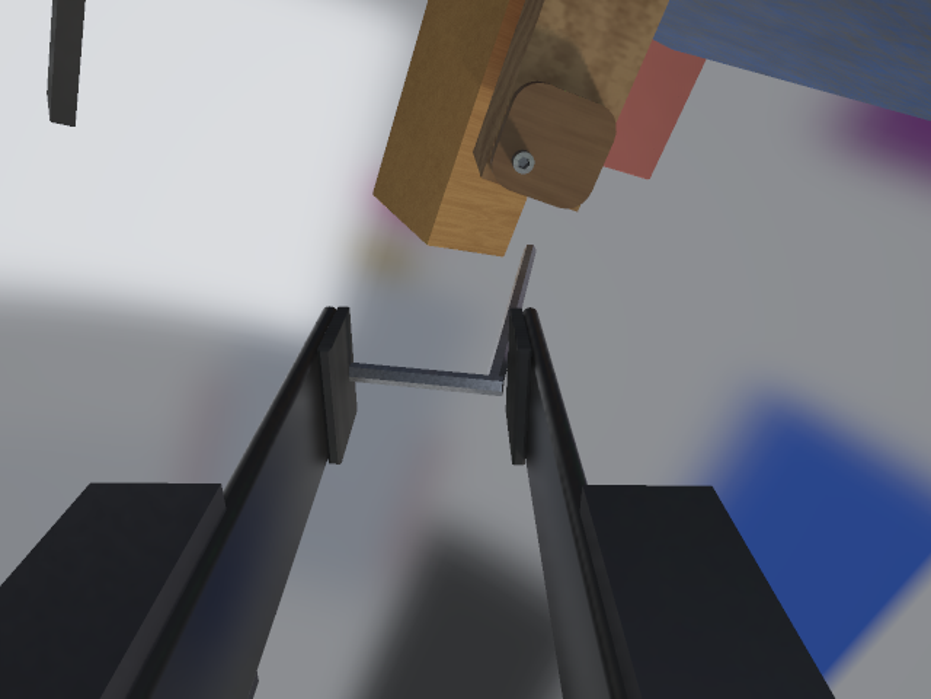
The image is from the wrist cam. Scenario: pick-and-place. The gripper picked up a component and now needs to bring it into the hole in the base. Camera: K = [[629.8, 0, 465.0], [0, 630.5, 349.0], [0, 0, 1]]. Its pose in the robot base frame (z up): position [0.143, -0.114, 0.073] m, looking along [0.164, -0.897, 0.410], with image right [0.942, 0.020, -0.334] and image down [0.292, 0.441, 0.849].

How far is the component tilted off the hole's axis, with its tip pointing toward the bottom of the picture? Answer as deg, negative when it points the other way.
-1

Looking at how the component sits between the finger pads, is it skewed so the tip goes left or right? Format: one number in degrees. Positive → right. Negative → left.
10

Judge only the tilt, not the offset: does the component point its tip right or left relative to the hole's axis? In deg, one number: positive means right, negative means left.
13

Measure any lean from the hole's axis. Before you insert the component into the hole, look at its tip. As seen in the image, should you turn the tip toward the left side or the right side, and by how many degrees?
The left side, 13 degrees

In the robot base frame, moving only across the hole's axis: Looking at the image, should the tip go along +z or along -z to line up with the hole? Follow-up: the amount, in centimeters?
1.8 cm -z

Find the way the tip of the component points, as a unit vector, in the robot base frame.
[0.18, -0.98, -0.09]

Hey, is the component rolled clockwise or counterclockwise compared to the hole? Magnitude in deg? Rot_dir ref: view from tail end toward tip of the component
Can't tell exactly from this view: probably between 10 degrees counterclockwise and 40 degrees counterclockwise. I'd look again from closer, or from another side.

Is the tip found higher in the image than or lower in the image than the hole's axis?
Lower

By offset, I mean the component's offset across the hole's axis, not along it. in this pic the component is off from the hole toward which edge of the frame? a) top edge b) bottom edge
b

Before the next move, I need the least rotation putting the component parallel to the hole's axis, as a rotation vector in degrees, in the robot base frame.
[-5, 0, -12]

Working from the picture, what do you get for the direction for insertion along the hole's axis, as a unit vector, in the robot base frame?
[-0.03, -1.00, 0.00]
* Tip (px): (530,249)
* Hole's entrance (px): (523,163)
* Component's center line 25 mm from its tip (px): (521,281)
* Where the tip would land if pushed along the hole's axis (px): (518,224)
